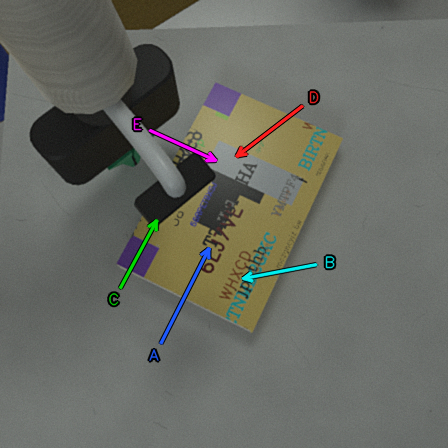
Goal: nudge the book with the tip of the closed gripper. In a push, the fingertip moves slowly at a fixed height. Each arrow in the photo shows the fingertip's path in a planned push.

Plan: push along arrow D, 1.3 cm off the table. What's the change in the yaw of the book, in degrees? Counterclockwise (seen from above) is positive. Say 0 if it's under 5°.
10
